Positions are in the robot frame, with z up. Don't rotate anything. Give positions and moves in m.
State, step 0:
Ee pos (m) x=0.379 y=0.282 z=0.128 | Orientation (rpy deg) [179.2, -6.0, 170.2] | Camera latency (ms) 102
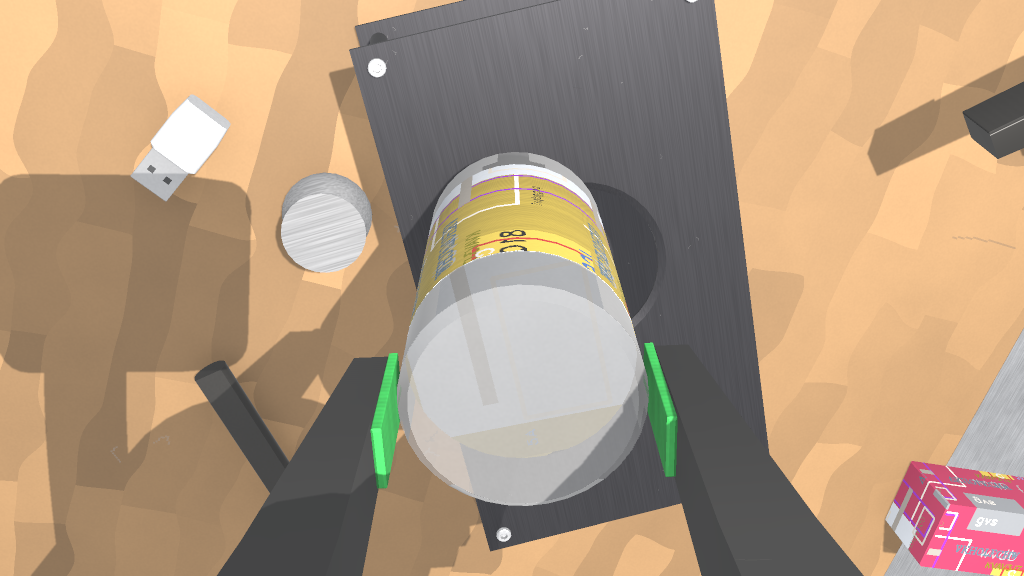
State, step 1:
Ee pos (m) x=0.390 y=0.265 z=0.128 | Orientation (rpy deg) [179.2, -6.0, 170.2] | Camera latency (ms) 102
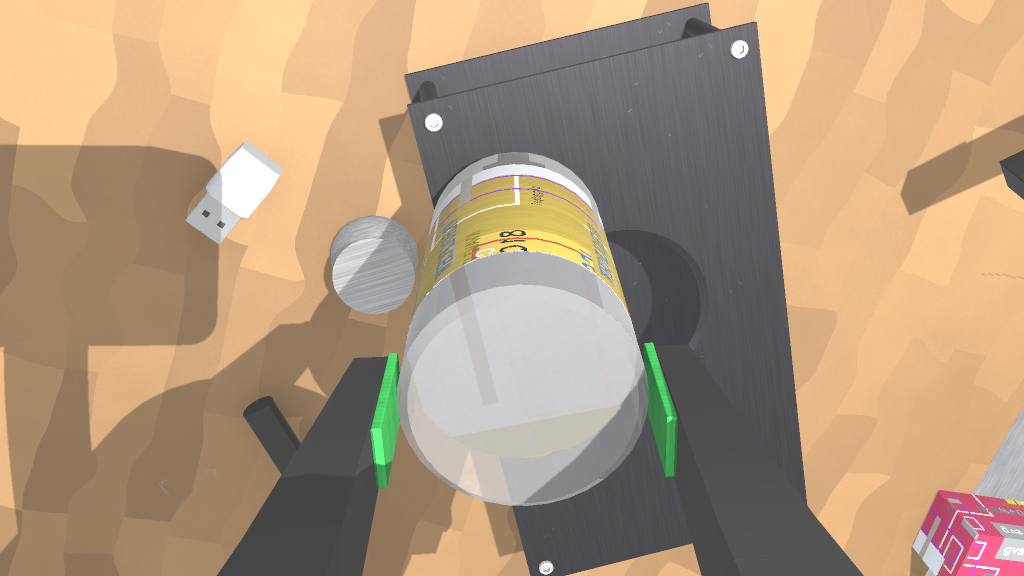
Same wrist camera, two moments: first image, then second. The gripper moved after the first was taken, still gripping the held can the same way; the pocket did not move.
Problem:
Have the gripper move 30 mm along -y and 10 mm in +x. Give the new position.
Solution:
x=0.400 y=0.235 z=0.128
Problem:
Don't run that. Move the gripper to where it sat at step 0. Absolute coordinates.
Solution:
x=0.379 y=0.282 z=0.128
